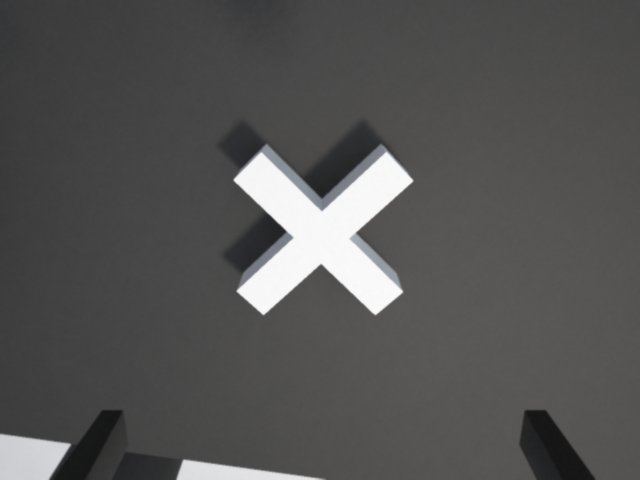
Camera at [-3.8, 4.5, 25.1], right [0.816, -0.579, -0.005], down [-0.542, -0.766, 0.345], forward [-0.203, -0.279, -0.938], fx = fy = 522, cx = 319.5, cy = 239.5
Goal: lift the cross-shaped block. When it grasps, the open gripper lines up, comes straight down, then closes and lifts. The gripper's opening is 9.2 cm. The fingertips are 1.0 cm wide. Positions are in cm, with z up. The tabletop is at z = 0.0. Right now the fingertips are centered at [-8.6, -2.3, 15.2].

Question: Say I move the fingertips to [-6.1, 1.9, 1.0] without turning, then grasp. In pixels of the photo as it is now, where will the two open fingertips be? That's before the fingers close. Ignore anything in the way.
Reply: [215, 129] and [416, 128]

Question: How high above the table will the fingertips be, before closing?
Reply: 1.0 cm

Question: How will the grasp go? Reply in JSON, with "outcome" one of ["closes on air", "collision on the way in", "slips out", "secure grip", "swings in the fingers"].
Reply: {"outcome": "closes on air"}

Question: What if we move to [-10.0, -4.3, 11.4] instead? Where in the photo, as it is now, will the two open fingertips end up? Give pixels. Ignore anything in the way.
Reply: [179, 406] and [468, 406]

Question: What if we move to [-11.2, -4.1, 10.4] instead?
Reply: [155, 402] and [427, 402]
